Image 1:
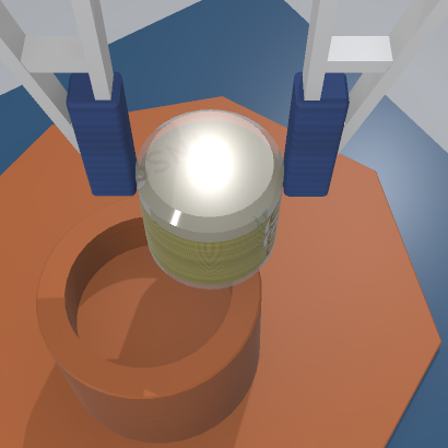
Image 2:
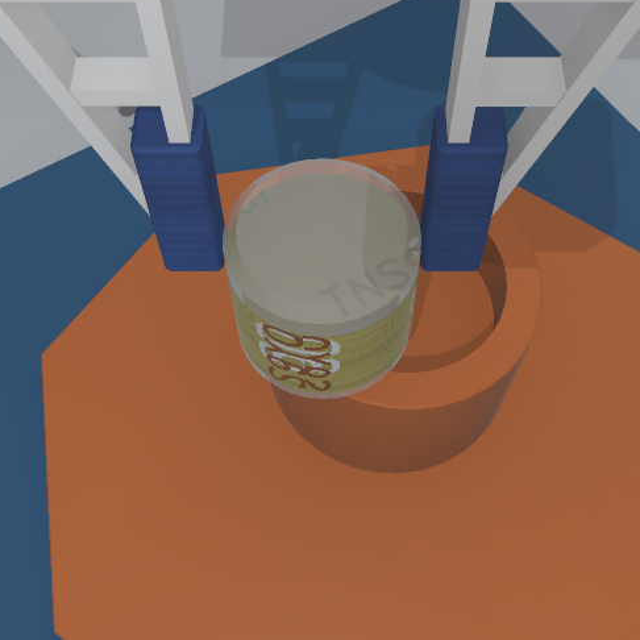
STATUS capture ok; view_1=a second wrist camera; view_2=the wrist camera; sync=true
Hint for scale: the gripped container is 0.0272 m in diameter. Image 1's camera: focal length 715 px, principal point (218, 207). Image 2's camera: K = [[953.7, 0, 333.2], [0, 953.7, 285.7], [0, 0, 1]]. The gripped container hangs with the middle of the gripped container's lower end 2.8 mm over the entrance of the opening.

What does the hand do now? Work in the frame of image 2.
Swing the gripped container's rear end 2° right, pivoting on its lower end. Shift the gripped container 1.2 cm right and 1.2 cm farther from the camera. Then push it straight in.
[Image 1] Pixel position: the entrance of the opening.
(148, 287)
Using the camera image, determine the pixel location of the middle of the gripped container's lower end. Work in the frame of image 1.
(211, 234)
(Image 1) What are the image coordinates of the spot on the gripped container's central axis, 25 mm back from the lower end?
(209, 168)
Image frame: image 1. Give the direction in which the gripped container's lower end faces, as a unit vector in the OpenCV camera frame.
[0.00, 0.52, 0.86]
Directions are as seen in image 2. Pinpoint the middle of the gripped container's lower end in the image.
(324, 325)
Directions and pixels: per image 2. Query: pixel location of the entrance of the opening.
(402, 276)
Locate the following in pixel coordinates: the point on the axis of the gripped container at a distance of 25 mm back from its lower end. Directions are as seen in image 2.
(322, 237)
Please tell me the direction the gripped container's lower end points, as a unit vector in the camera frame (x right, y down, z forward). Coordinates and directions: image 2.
[0.00, 0.52, 0.86]
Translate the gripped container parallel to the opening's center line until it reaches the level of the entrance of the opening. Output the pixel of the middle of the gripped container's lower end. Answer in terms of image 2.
(323, 333)
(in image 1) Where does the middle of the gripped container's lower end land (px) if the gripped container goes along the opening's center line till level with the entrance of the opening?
(212, 241)
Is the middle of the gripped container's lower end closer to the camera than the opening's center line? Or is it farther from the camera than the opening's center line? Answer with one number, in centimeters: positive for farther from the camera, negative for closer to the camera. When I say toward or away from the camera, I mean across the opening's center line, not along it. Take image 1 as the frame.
0.8
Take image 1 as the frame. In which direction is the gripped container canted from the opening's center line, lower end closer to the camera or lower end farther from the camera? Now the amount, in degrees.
farther, 2°
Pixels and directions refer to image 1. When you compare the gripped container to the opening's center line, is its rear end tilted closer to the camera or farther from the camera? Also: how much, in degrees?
closer, 2°
